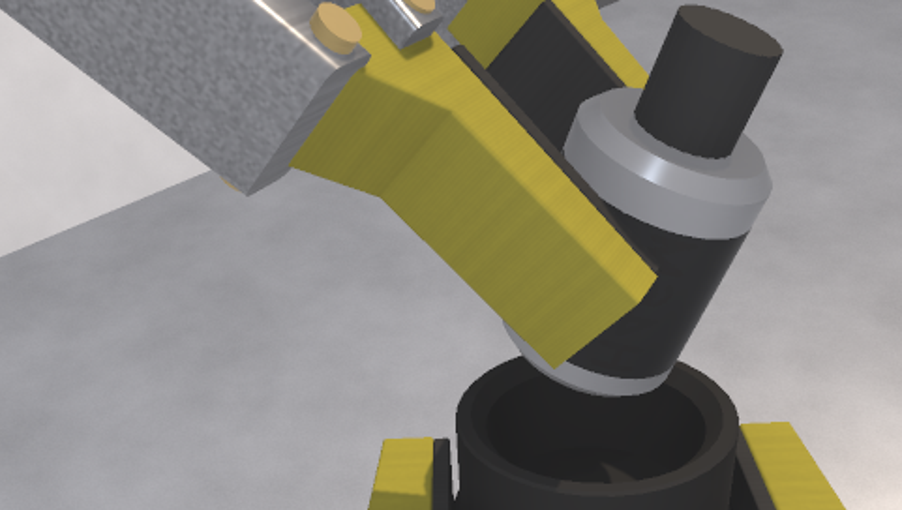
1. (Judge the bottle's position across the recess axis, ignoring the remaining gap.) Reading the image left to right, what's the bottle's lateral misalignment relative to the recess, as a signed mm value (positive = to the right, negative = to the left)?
-2.1 mm
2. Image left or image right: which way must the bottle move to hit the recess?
Image right
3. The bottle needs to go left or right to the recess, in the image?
Right
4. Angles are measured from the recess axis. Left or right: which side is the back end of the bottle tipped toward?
Right
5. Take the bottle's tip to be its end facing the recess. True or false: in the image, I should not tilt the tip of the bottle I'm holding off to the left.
True
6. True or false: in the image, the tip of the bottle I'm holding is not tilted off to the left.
False
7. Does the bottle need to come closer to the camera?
Yes.
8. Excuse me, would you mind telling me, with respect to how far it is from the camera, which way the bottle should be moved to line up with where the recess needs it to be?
Nearer the camera
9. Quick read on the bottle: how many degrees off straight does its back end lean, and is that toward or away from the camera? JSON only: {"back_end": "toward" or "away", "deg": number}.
{"back_end": "toward", "deg": 6.5}
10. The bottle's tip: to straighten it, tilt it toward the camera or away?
Toward, by 6.5°.
